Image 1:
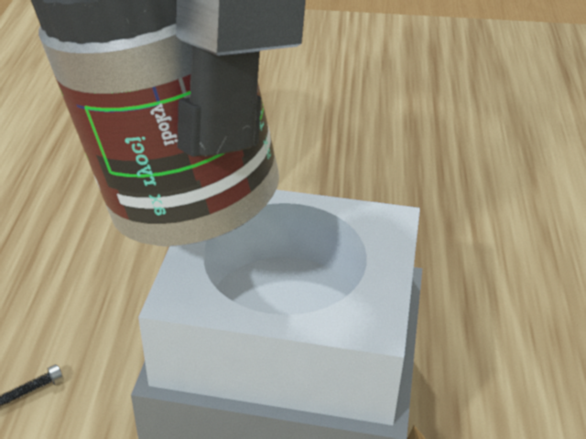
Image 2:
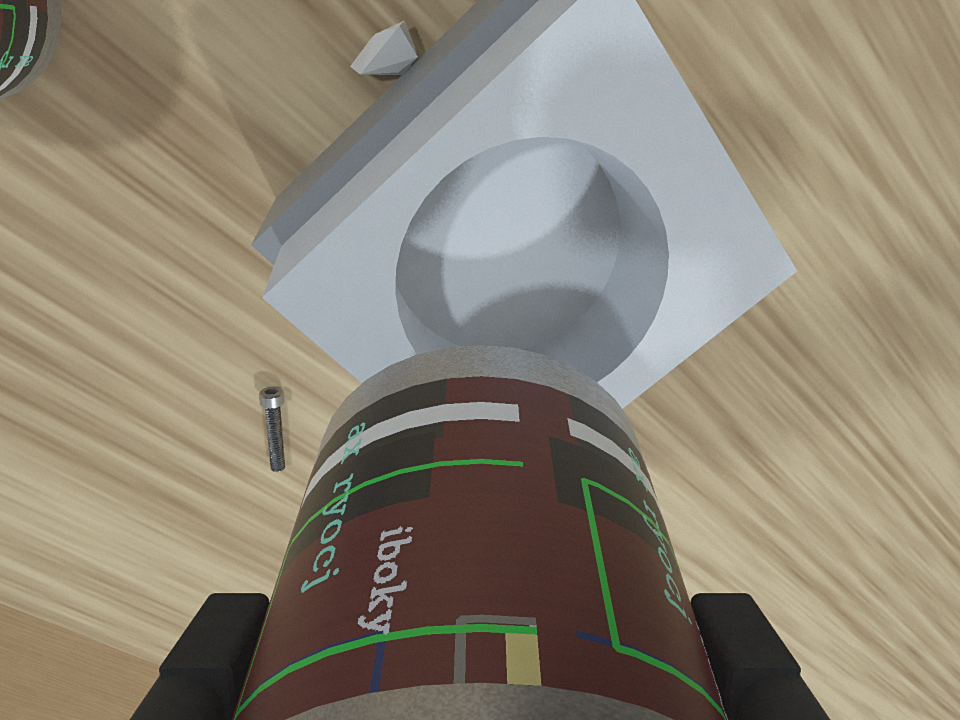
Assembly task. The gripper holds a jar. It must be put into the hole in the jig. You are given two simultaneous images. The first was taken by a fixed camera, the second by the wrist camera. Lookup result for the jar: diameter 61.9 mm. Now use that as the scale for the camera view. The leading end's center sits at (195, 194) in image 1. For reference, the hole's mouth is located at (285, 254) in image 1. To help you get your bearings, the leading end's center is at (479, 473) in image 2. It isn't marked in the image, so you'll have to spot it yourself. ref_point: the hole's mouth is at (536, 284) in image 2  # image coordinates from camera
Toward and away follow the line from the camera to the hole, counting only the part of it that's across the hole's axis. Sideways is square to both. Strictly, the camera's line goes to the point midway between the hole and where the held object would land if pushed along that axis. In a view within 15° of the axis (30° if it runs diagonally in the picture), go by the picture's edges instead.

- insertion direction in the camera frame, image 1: [-0.02, 0.76, 0.65]
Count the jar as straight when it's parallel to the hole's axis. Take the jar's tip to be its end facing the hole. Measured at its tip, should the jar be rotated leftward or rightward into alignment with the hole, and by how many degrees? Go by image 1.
Leftward, 11°
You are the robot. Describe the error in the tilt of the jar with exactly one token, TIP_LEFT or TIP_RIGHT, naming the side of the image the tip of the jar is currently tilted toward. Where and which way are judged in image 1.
TIP_RIGHT
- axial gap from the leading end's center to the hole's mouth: 31.6 mm
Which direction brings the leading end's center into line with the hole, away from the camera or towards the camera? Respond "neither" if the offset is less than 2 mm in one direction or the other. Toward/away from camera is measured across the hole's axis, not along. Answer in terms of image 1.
neither
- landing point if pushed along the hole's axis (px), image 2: (457, 394)
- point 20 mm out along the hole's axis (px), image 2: (561, 318)
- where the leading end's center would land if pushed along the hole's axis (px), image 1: (200, 258)
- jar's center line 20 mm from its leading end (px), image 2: (479, 555)
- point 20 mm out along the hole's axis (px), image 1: (285, 215)
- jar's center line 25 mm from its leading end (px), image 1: (177, 136)
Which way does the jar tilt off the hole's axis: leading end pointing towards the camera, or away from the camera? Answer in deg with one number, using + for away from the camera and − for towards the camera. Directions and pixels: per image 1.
-4
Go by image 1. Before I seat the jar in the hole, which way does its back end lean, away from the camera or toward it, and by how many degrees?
Away from the camera, by 4 degrees.
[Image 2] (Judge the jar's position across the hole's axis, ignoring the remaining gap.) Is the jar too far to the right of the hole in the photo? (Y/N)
N
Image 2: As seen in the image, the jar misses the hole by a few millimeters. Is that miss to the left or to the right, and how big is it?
To the left, 27.5 mm
